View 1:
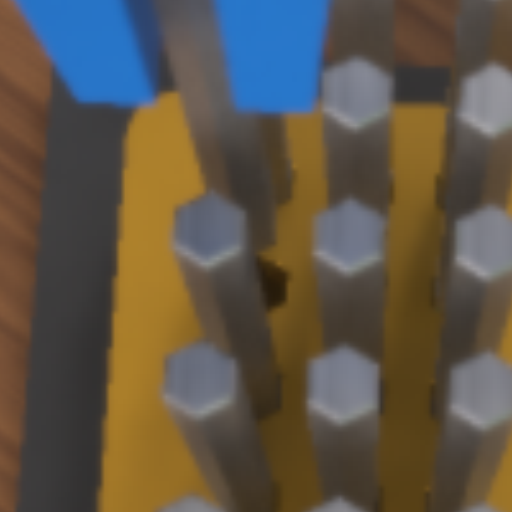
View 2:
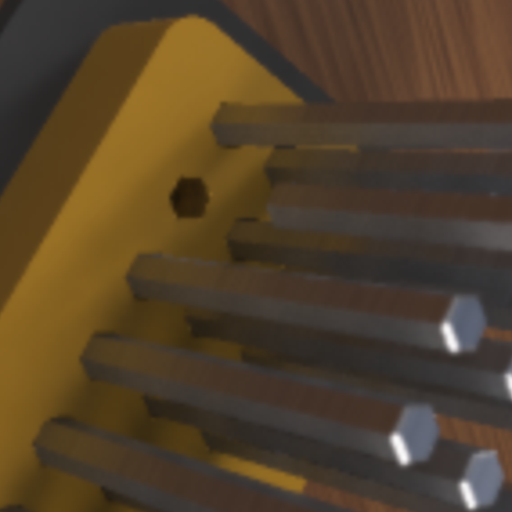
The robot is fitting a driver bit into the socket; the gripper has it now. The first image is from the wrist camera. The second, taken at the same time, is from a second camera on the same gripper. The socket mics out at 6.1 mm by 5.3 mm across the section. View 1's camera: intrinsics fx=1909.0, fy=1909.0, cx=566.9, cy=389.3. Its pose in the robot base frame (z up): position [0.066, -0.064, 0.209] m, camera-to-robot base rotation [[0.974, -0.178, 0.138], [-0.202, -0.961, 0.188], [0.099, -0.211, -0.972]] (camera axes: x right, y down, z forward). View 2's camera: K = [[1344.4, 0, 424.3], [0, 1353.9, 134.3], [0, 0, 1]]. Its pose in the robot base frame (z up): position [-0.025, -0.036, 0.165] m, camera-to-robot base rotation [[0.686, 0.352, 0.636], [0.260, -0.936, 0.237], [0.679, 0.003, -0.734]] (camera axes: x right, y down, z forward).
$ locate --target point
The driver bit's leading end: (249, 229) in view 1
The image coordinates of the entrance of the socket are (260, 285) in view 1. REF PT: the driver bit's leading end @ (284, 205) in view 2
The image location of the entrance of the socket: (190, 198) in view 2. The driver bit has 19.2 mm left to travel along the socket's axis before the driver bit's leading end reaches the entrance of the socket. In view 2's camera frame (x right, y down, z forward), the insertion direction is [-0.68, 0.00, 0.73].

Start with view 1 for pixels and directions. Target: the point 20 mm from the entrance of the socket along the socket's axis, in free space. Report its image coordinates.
(247, 226)

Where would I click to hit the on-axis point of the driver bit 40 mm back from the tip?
(212, 63)

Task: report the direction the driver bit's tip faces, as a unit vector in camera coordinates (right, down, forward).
[-0.10, 0.21, 0.97]

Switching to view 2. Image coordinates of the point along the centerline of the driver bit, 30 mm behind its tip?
(469, 219)

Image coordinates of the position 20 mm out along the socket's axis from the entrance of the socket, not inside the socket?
(288, 205)

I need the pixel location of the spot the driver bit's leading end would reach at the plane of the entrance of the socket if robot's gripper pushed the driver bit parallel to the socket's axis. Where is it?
(190, 199)

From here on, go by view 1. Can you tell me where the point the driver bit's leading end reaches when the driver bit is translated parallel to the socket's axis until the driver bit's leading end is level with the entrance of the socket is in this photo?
(261, 285)
